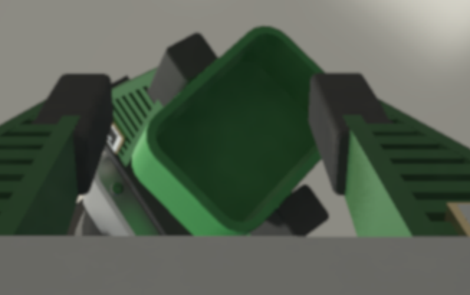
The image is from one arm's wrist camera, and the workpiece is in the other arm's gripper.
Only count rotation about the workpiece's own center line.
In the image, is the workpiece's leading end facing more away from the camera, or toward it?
toward
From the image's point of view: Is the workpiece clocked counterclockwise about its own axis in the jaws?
yes
